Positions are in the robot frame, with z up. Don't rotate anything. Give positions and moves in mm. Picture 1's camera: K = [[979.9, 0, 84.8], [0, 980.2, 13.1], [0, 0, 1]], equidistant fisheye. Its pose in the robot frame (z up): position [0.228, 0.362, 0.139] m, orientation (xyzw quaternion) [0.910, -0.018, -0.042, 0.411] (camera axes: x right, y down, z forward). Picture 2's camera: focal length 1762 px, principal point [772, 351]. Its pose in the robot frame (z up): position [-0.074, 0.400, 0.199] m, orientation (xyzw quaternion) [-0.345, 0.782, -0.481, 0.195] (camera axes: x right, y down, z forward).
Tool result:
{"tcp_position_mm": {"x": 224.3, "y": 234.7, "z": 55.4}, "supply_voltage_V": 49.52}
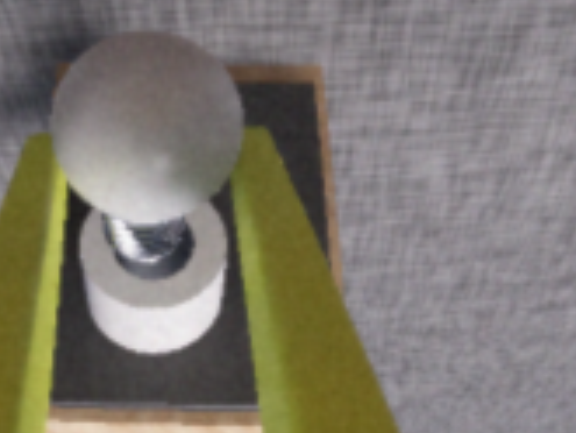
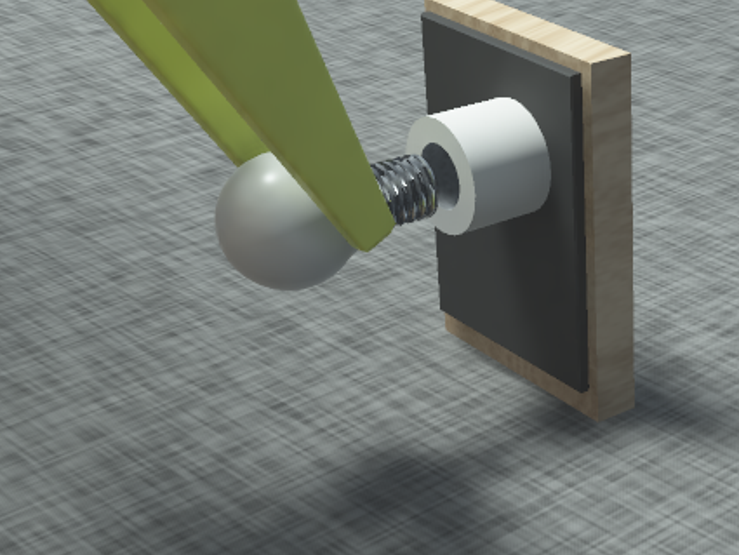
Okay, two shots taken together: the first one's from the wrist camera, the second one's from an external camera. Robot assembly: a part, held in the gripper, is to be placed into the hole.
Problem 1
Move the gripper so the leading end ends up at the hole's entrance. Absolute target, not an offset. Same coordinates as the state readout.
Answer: {"x": 226.1, "y": 229.3, "z": 55.4}
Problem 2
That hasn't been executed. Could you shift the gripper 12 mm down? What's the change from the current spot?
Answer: {"x": 0.0, "y": 0.0, "z": -12.0}
